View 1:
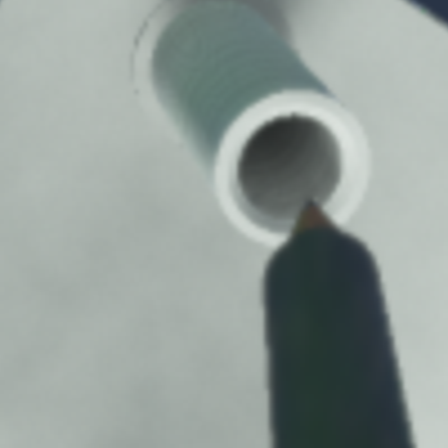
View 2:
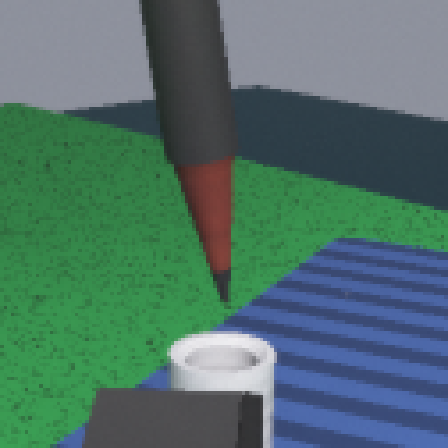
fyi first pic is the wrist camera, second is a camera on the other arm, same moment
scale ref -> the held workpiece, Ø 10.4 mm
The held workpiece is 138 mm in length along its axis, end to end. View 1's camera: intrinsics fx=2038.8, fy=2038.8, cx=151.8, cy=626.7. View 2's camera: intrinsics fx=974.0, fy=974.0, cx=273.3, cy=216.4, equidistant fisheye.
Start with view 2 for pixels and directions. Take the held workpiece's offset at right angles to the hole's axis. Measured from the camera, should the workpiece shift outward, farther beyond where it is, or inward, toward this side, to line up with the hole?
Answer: Outward
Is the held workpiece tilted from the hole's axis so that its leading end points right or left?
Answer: Right
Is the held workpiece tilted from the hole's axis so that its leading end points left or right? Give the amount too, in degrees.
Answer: Right, 9°
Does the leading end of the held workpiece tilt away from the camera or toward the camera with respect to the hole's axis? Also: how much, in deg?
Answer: Away, 5°
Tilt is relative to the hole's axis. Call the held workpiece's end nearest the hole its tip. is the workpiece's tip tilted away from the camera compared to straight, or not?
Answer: yes
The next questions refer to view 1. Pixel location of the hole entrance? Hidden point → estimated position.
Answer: (293, 170)
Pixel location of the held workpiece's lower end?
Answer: (310, 204)
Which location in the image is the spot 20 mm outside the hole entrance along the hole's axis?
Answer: (339, 231)
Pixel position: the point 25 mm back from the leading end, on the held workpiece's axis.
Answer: (322, 290)
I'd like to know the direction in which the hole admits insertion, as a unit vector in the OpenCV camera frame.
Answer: [-0.15, -0.48, 0.87]
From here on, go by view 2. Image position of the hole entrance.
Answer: (221, 352)
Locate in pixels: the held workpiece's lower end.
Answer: (225, 302)
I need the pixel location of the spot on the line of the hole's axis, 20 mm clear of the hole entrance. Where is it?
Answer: (223, 225)
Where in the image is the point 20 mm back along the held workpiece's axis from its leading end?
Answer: (205, 175)
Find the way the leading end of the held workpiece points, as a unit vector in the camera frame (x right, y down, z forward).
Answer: [0.12, 0.92, 0.37]
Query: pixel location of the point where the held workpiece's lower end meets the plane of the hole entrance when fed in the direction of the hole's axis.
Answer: (225, 354)
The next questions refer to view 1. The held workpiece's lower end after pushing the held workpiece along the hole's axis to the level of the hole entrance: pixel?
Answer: (292, 179)
